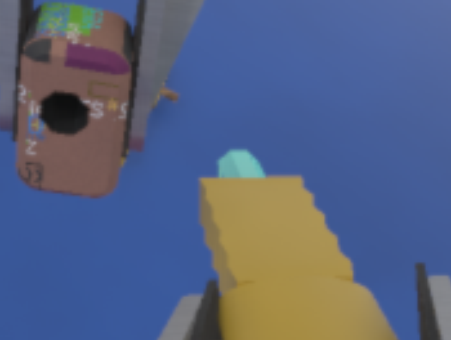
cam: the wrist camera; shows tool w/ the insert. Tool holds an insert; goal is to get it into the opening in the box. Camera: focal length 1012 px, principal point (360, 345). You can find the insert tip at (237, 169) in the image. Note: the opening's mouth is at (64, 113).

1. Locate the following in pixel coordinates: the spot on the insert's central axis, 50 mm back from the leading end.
(286, 283)

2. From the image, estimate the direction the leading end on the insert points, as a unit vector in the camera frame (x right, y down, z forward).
[-0.25, -0.48, 0.84]

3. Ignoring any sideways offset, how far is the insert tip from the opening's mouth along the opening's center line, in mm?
5.7 mm

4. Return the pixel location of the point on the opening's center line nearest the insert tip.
(61, 129)

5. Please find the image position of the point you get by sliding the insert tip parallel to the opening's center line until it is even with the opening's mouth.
(236, 153)

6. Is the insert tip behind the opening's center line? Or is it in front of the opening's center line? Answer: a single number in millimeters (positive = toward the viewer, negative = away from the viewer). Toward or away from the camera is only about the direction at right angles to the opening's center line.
-5.7

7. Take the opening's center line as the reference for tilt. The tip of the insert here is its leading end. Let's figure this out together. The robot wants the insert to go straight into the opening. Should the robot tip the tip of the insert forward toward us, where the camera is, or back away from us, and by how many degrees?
Forward toward us, 13 degrees.

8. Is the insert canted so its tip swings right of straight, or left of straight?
Left

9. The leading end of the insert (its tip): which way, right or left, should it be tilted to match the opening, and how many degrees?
Right, 5°
